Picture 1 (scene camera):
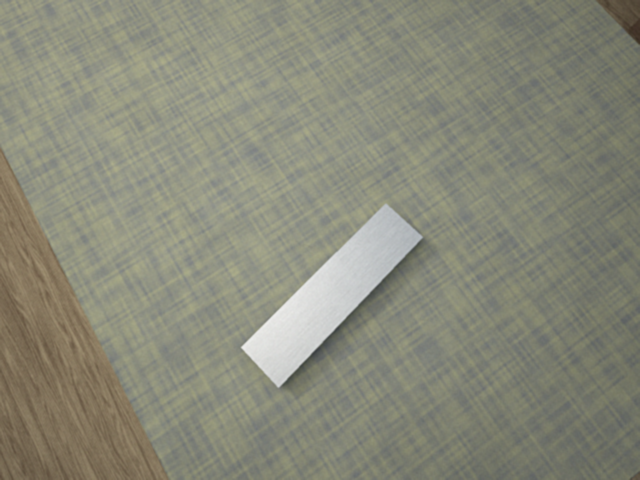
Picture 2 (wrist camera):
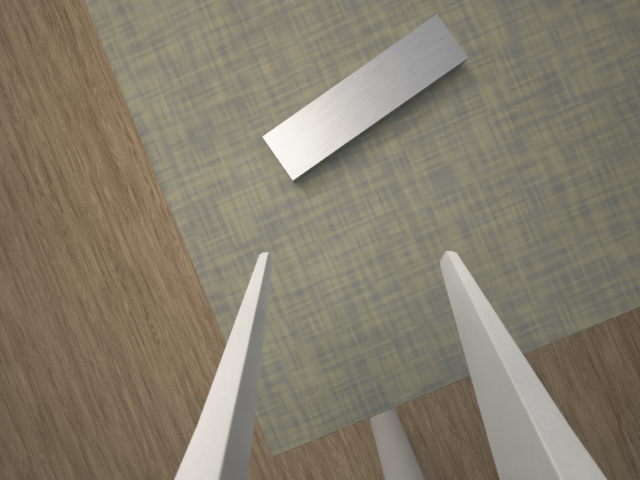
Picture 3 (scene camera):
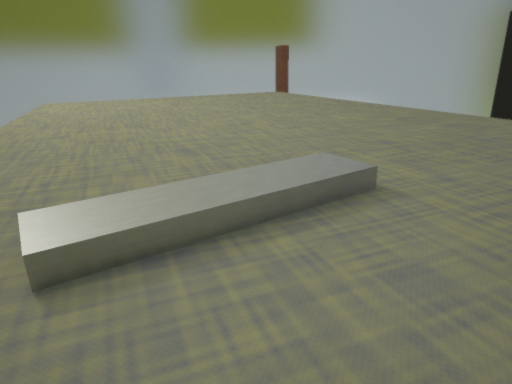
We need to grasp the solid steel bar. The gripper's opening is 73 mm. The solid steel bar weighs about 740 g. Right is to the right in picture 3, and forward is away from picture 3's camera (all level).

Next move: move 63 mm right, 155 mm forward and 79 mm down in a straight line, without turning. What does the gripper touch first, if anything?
Nothing
